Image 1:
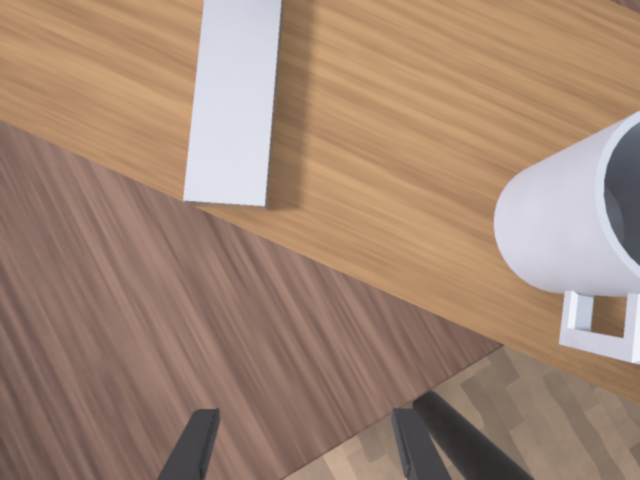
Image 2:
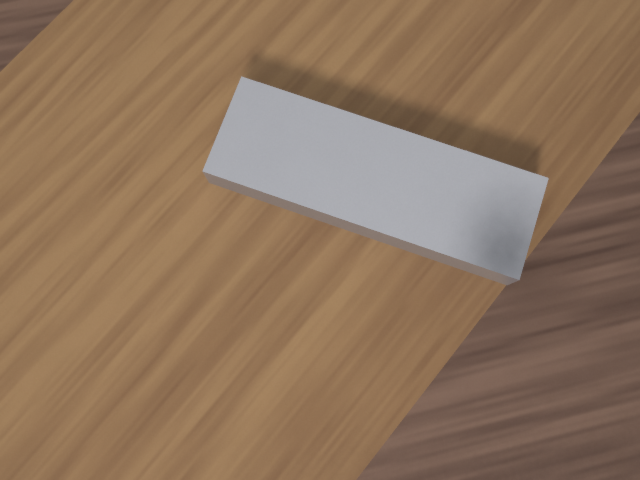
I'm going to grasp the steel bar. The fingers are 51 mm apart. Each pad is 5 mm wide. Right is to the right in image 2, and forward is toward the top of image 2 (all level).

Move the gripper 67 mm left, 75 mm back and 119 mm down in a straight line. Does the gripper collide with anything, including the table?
Yes
